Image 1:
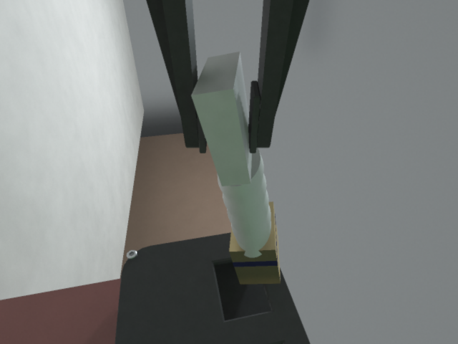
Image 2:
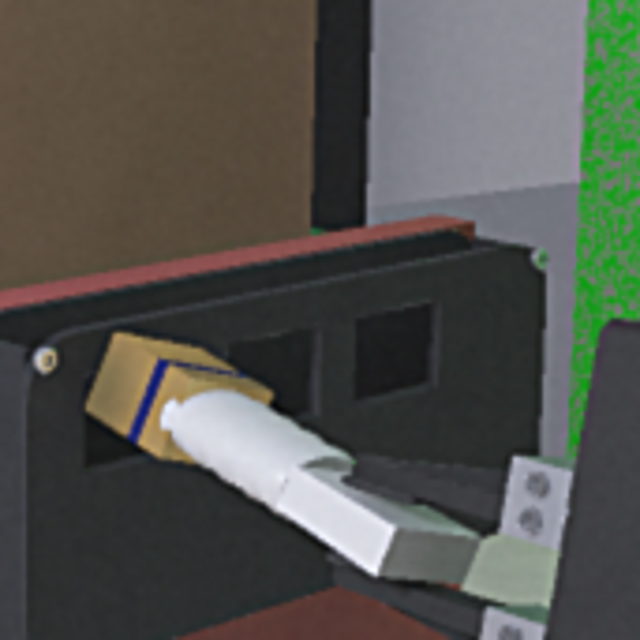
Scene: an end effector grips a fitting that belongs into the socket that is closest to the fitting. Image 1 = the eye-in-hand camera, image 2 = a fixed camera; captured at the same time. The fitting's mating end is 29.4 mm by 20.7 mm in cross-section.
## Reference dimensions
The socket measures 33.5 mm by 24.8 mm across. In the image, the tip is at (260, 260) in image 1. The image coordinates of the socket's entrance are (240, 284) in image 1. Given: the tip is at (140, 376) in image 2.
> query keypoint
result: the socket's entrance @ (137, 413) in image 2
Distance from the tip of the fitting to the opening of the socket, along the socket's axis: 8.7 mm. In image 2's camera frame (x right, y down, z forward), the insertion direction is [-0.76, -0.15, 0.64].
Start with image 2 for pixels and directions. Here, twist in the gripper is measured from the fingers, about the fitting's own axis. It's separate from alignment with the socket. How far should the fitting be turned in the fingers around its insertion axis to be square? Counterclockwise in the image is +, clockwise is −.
5.2°

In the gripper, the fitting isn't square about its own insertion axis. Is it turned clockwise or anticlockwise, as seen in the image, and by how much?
clockwise, 5.2°

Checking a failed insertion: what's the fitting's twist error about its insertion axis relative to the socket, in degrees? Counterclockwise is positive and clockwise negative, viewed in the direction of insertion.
-17.1°

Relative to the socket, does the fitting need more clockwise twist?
No.

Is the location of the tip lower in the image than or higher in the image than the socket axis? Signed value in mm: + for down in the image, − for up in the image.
-9.0

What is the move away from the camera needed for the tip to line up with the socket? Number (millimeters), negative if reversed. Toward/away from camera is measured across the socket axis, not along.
11.1

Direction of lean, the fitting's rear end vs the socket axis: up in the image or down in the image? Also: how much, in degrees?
11.6 degrees down

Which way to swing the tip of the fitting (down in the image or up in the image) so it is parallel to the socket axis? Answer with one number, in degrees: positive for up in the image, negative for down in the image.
-11.6

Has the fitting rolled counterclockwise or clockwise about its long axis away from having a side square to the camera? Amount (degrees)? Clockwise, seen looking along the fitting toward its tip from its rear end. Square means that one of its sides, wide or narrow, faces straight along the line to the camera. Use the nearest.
15.5 degrees counterclockwise
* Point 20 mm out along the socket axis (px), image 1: (242, 263)
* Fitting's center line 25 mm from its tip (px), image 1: (254, 231)
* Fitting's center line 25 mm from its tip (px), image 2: (203, 416)
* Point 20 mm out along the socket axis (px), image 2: (190, 429)
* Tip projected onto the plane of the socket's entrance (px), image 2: (117, 370)
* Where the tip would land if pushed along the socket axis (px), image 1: (259, 268)

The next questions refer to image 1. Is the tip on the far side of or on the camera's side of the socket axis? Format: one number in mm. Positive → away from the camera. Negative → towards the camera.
10.9
